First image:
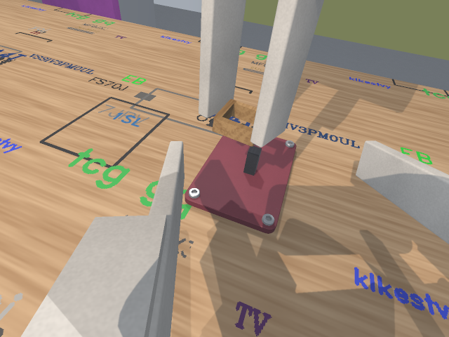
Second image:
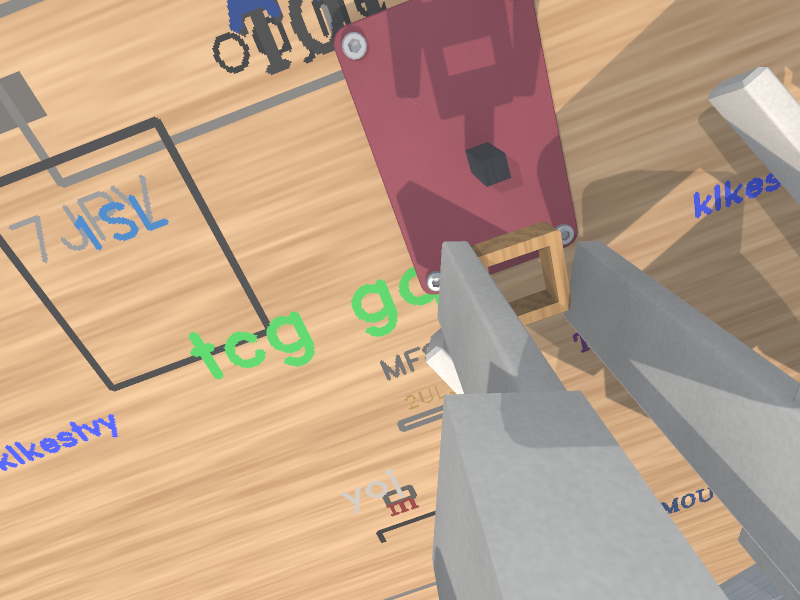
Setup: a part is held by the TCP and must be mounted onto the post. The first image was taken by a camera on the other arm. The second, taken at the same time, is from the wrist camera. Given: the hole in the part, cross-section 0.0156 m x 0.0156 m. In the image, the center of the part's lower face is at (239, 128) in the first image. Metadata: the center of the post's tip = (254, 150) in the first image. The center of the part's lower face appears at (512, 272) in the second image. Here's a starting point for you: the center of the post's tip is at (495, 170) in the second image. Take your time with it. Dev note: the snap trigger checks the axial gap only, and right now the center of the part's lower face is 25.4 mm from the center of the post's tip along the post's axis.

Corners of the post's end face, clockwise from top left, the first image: (250, 145), (262, 148), (259, 155), (247, 151)
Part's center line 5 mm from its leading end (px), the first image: (241, 119)
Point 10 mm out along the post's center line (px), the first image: (258, 137)
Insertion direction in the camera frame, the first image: [-0.09, 0.72, 0.69]
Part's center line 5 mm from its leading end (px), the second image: (519, 280)
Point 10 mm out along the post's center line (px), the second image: (506, 178)
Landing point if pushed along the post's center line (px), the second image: (485, 239)
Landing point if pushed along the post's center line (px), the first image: (233, 164)
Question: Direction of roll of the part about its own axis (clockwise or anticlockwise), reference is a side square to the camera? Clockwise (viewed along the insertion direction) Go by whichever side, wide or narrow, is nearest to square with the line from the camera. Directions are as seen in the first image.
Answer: Clockwise
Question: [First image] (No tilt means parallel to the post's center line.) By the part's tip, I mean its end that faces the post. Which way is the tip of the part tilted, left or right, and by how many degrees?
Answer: Left, 3 degrees
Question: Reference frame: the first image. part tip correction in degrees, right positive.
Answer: 3
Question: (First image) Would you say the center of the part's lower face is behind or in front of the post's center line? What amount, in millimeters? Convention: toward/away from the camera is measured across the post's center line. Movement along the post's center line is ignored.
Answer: In front, 17.3 mm
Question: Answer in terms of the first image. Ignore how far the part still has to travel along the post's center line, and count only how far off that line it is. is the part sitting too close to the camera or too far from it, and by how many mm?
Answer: too close to the camera, 17.3 mm
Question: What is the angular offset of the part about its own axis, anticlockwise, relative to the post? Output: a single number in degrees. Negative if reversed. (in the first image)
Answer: -3
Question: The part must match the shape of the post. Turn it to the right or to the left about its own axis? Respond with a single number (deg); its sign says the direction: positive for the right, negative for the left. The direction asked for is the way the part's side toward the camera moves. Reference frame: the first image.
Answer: 3
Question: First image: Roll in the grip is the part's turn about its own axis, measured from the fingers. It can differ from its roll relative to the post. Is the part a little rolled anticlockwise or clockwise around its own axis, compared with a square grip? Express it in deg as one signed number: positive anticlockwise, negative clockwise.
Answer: 18
